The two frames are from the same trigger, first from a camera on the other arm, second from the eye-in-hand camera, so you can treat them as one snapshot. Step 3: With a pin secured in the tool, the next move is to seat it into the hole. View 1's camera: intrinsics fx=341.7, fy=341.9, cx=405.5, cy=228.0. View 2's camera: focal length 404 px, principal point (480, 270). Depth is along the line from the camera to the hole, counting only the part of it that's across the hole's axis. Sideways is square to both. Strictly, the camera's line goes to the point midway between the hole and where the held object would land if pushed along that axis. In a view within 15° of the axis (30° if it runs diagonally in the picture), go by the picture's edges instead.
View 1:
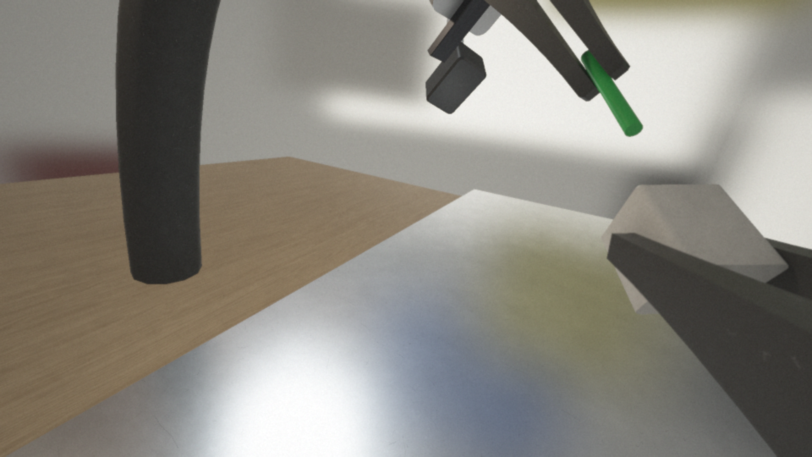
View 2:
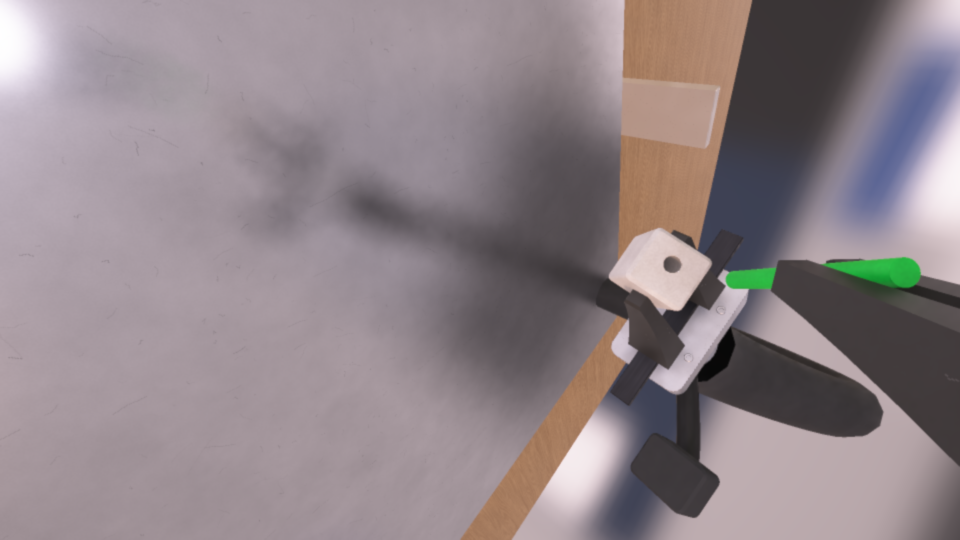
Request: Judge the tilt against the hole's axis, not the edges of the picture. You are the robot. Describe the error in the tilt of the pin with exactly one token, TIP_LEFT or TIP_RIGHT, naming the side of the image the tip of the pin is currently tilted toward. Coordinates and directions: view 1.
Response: TIP_LEFT

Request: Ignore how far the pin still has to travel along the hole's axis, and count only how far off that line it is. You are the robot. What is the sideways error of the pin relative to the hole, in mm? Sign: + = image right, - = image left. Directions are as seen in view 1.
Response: +6.7 mm

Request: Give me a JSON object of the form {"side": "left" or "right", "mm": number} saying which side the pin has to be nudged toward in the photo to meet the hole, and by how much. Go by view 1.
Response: {"side": "left", "mm": 6.7}

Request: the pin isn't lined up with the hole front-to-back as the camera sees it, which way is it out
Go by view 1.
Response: forward, toward the camera

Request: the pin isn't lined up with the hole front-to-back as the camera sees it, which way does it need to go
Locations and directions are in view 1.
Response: back, away from the camera

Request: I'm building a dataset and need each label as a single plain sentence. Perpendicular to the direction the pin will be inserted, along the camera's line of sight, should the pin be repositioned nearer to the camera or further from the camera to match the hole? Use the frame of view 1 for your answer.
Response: It should be repositioned further from the camera.
